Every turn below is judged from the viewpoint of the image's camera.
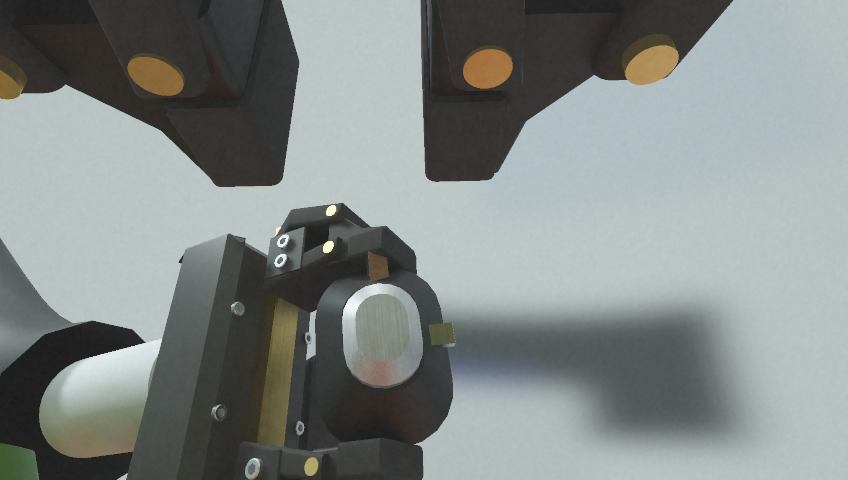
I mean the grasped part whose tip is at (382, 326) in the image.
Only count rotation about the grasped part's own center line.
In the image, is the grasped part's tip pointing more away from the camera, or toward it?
Toward
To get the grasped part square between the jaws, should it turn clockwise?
Yes
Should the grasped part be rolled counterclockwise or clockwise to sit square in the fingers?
Clockwise
